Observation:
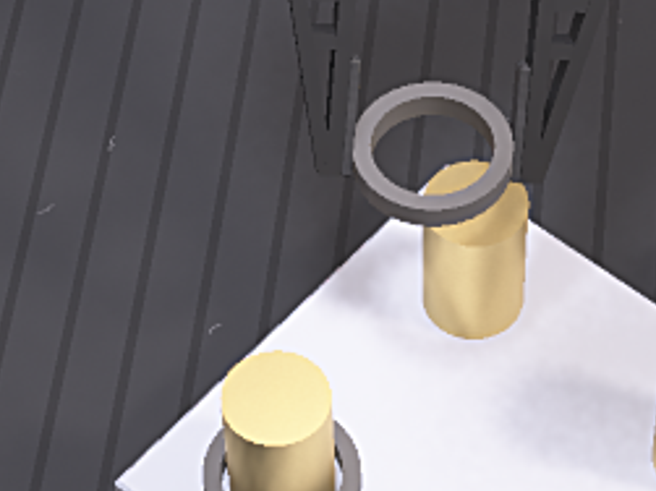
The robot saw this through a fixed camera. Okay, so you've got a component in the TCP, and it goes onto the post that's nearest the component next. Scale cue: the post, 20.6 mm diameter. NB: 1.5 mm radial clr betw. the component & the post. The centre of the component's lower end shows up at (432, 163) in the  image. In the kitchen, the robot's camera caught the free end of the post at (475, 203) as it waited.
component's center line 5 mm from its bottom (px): (432, 147)
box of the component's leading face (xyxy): [352, 100, 512, 227]
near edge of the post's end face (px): (474, 246)
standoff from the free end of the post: 10 mm
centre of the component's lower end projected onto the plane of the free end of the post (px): (432, 194)

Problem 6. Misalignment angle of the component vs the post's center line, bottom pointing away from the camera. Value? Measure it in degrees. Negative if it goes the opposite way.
0

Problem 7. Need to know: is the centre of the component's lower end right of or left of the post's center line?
left
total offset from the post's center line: 9 mm
